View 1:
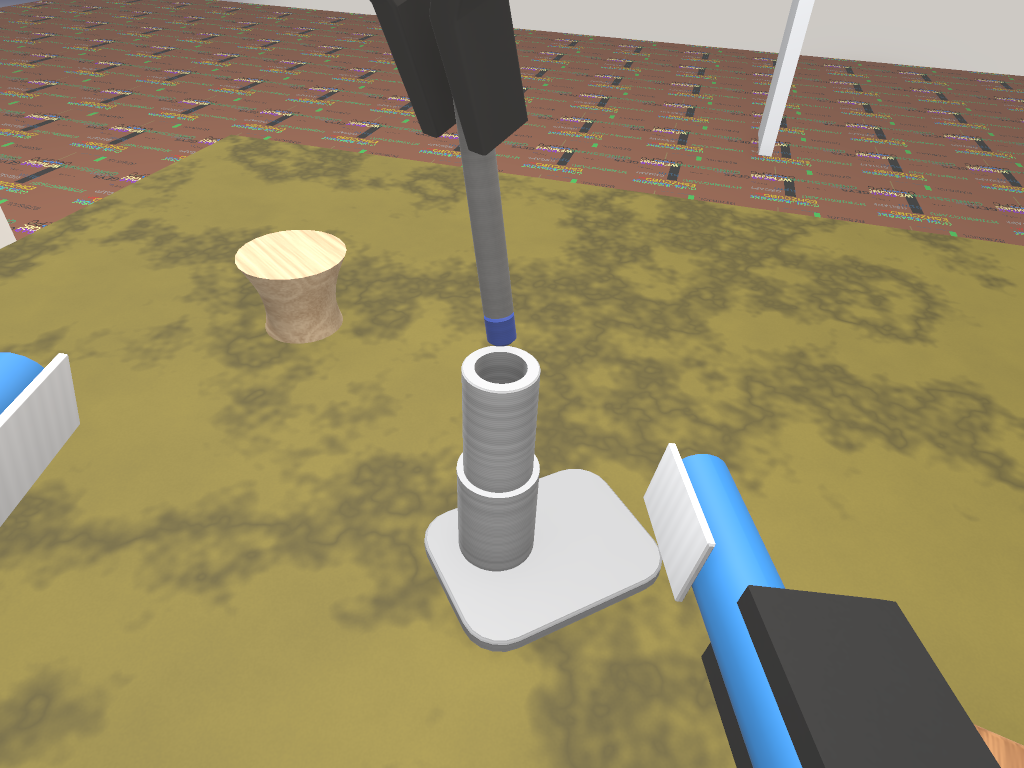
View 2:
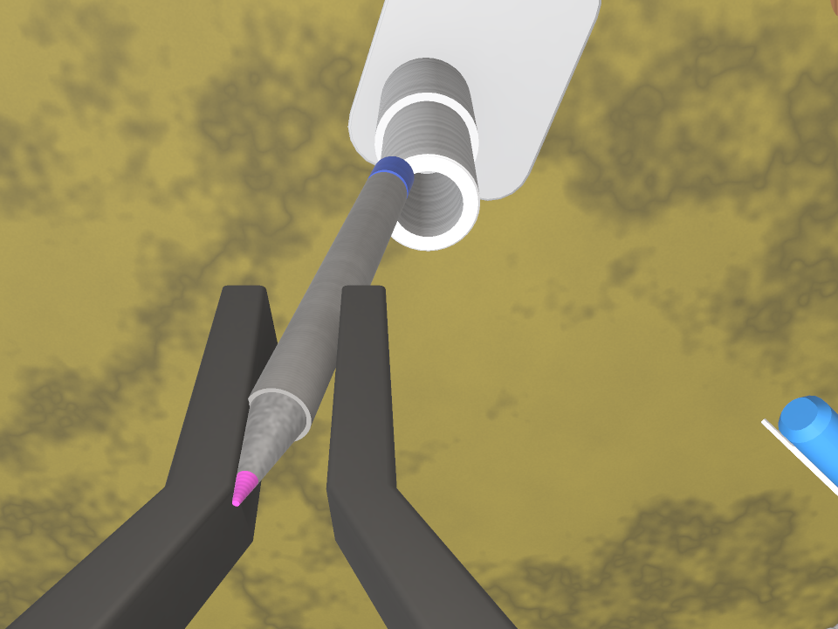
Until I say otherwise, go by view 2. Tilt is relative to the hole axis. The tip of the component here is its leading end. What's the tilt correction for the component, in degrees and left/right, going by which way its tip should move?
9° left
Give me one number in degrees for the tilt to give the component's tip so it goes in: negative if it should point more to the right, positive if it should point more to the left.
+9°
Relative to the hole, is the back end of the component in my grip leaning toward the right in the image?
No
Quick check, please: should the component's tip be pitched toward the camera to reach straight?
No
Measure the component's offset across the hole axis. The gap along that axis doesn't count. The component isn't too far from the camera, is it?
No, it isn't.
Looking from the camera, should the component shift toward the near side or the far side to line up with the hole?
Far side
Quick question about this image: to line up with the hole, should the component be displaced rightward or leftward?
It should be displaced rightward.
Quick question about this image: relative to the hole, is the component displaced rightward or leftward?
It's displaced leftward.
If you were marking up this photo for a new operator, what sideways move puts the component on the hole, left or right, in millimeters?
Right, 6.8 mm
